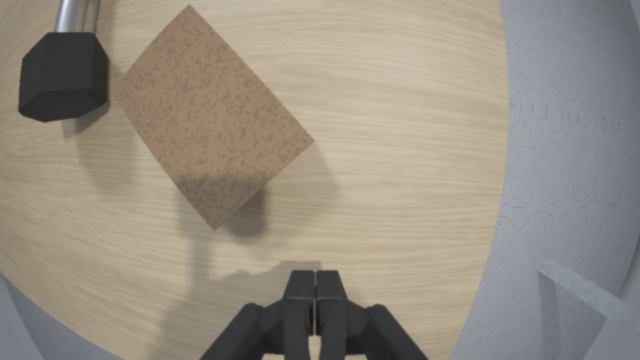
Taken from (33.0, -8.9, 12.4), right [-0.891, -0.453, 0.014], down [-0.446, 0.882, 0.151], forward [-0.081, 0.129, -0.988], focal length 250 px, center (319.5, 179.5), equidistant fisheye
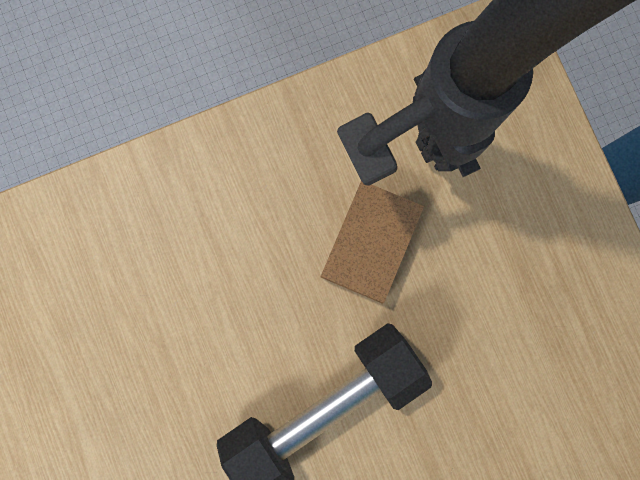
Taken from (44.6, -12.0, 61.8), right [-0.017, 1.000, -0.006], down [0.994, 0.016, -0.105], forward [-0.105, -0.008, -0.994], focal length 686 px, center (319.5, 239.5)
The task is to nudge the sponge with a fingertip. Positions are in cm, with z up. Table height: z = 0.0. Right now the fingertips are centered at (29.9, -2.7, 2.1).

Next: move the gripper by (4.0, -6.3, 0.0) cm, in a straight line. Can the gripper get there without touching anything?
No

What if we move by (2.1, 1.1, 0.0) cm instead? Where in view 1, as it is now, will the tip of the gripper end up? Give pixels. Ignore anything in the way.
(265, 287)

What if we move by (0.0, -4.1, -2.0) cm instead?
(351, 205)

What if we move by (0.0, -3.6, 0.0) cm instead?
(351, 227)

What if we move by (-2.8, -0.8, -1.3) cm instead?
(367, 281)

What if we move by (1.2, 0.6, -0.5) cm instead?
(288, 283)

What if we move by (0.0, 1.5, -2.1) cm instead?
(303, 287)

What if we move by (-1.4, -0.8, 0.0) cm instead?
(349, 286)
